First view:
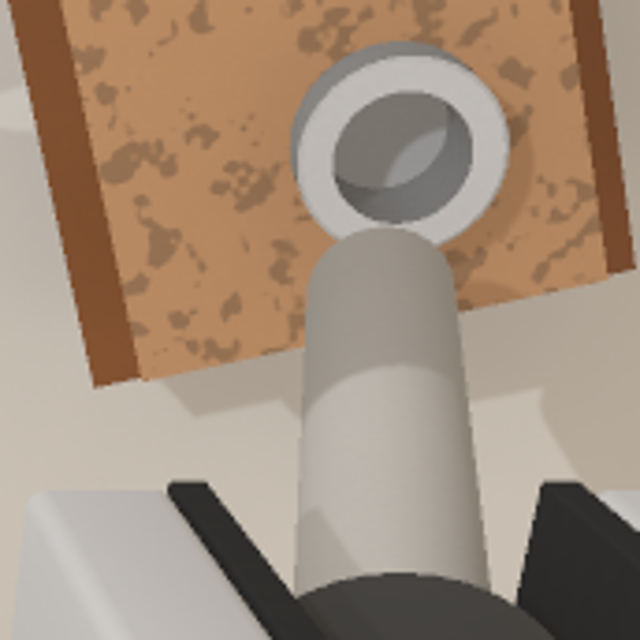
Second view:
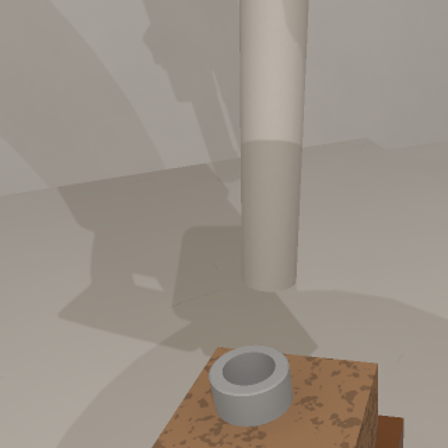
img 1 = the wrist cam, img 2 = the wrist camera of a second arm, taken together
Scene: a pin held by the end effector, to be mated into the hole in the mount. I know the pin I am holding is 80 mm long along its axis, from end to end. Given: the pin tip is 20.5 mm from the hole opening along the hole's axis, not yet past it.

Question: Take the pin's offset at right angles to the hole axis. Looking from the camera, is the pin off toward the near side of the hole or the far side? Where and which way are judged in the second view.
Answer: Far side
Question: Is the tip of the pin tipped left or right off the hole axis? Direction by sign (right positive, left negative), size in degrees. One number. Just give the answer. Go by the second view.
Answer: -8
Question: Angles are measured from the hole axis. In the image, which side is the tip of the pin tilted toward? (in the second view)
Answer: Left
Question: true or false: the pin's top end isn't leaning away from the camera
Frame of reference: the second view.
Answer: false
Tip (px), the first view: (379, 293)
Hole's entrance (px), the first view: (402, 158)
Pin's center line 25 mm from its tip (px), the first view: (383, 408)
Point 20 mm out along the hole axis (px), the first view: (430, 202)
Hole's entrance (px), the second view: (249, 368)
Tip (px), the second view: (269, 279)
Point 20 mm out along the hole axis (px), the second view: (236, 294)
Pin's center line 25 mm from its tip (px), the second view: (271, 165)
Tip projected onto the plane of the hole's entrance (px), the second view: (279, 353)
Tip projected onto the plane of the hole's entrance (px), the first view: (355, 240)
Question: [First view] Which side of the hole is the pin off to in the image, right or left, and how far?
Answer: Left, 2.9 mm
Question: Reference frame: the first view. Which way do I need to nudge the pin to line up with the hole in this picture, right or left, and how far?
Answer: Right, 2.9 mm
